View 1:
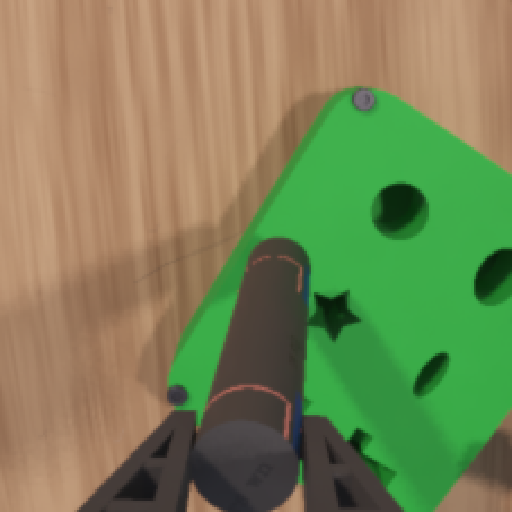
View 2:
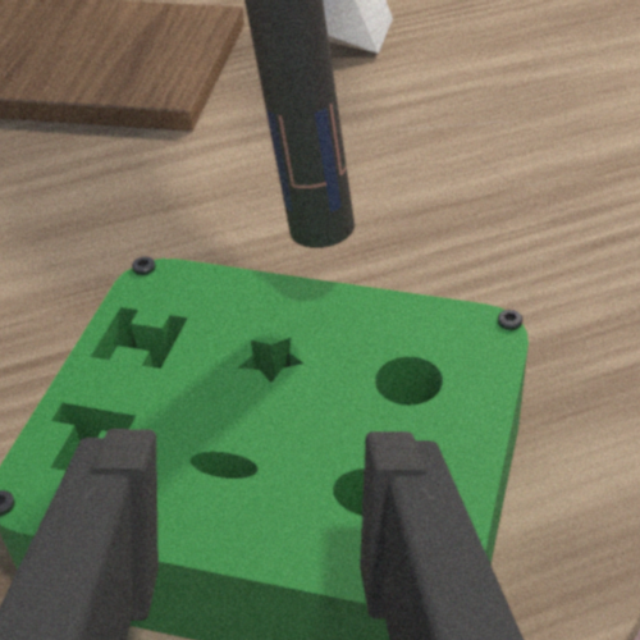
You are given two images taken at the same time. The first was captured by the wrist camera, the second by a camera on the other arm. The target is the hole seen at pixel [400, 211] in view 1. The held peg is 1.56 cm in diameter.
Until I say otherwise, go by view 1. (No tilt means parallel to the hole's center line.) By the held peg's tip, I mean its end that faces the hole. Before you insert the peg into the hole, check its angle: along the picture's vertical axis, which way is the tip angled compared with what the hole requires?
Up
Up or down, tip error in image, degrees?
Up 4°
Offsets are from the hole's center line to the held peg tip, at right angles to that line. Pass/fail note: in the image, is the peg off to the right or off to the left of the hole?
Off to the left
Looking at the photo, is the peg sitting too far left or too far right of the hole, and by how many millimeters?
Too far left, 32.8 mm
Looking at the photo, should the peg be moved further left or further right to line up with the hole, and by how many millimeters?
Further right, 32.8 mm
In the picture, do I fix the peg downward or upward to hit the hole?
Fix it upward in the picture.
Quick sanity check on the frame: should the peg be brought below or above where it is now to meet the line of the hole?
Above
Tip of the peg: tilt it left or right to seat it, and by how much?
Left by 4°
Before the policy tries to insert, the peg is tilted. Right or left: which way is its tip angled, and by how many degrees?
Right, 4 degrees
